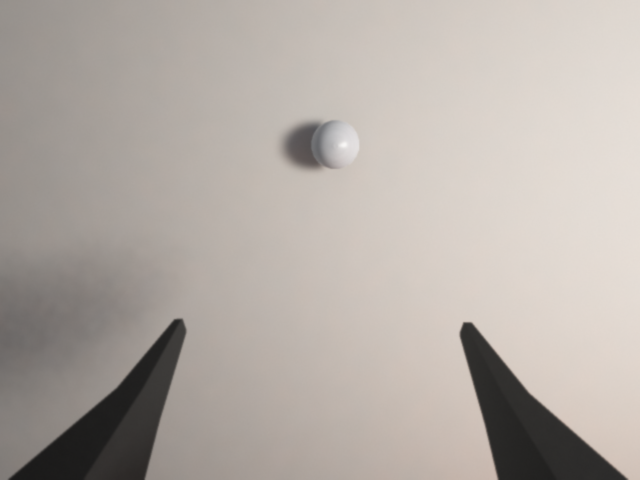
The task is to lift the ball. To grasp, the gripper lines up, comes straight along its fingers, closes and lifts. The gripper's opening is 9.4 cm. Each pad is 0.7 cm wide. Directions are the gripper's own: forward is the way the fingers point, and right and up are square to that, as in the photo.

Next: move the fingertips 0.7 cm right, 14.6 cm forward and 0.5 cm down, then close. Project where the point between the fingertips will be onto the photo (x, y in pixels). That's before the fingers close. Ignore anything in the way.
(333, 161)

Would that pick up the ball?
No.

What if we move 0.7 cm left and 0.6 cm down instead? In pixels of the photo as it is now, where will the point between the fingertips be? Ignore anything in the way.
(303, 336)

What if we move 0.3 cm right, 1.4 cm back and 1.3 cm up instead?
(334, 334)

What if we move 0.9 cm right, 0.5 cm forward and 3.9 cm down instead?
(344, 377)

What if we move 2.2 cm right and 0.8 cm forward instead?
(384, 309)

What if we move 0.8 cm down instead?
(322, 340)

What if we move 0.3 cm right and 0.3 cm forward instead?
(330, 318)

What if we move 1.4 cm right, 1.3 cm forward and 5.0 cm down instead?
(353, 376)

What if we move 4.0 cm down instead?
(321, 390)
